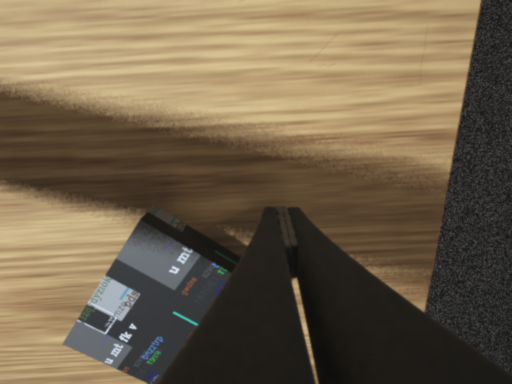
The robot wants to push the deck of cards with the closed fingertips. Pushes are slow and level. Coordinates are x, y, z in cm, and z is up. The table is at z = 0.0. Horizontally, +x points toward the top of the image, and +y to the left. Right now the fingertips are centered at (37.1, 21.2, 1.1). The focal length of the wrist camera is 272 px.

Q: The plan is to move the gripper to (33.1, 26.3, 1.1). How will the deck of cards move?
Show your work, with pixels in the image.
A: The push goes from (281, 219) to (184, 287).
In the image, it goes mostly left.
The center of mass is at (160, 304).
The push's line passes through the center of mass.
Pushing left, through the center of mass, slides it with almost no turn.
Answer: It slides along with almost no turn.

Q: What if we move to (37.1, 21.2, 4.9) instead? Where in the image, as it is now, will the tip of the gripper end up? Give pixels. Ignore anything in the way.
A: (290, 263)

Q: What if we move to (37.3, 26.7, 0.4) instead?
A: (173, 209)

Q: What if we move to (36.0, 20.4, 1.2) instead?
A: (297, 239)
